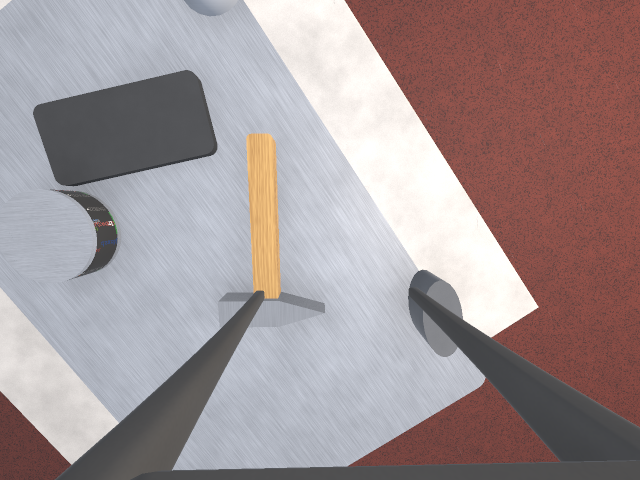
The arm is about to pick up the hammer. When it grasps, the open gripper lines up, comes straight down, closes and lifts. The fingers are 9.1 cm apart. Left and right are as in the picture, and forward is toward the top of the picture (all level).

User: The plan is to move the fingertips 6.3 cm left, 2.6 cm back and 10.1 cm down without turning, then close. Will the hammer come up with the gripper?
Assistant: Yes.

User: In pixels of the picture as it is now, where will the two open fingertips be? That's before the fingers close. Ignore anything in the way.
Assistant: [224, 286] and [313, 284]

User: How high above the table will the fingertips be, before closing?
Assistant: 0.8 cm

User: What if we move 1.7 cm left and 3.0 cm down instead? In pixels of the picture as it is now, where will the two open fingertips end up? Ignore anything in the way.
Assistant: [249, 281] and [371, 278]

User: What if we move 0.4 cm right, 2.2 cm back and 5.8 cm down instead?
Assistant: [283, 297] and [389, 294]

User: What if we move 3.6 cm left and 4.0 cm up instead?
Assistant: [171, 323] and [360, 319]

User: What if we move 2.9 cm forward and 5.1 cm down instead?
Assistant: [276, 238] and [388, 236]
